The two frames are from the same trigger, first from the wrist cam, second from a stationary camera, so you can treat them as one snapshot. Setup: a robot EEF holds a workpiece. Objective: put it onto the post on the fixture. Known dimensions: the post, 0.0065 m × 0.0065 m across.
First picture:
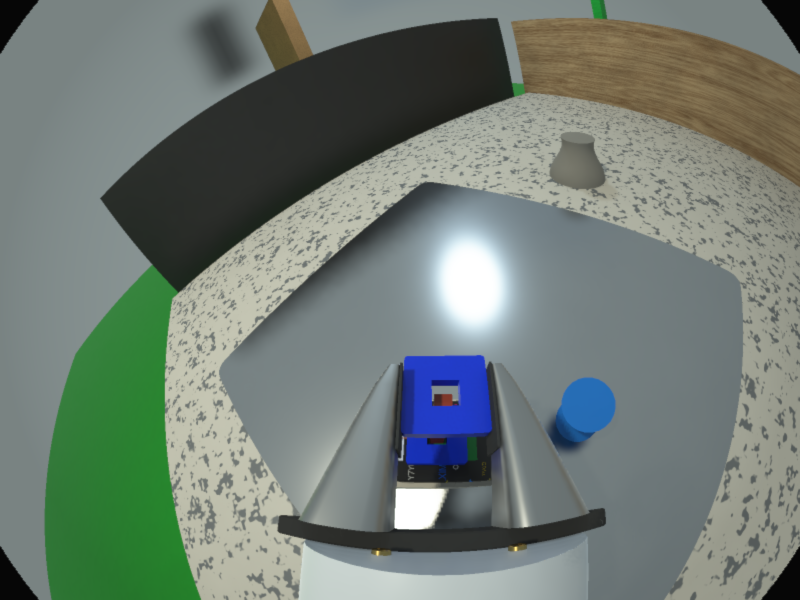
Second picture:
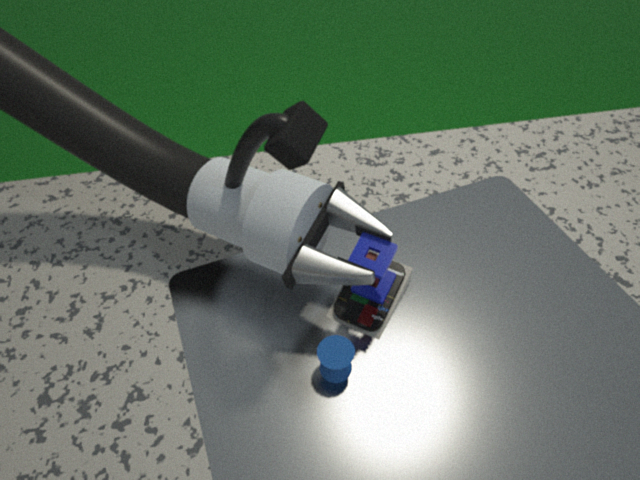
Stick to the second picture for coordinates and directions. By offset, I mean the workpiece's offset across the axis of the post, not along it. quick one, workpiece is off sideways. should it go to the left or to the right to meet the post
to the left
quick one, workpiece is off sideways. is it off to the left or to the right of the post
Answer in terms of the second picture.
to the right
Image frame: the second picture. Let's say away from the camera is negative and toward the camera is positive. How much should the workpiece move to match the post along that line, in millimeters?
-1 mm
